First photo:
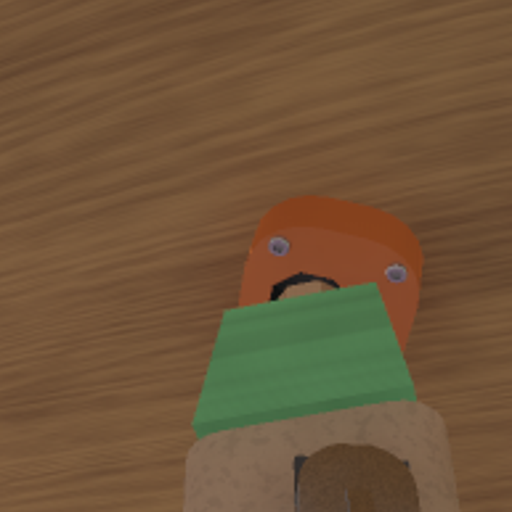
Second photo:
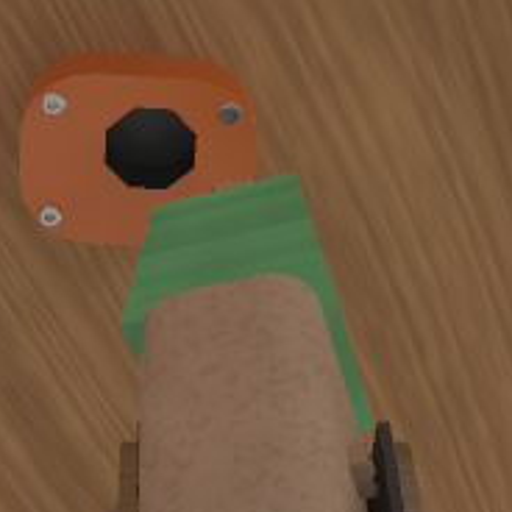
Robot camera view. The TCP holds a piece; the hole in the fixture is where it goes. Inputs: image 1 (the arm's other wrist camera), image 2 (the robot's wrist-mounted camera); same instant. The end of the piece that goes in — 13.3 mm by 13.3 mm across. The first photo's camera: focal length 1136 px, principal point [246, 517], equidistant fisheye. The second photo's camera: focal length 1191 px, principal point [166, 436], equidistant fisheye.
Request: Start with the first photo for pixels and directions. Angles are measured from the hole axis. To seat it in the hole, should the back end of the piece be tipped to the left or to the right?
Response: left

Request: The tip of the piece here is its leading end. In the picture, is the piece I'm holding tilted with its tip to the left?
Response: Yes

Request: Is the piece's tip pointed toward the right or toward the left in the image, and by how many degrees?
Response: Toward the left, 10°

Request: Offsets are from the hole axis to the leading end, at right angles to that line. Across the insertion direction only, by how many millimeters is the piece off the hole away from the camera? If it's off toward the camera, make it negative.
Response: -14.6 mm

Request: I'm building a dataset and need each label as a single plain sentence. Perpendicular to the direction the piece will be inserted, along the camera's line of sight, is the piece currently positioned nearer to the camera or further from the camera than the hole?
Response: It is positioned nearer to the camera.

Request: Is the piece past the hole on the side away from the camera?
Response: No
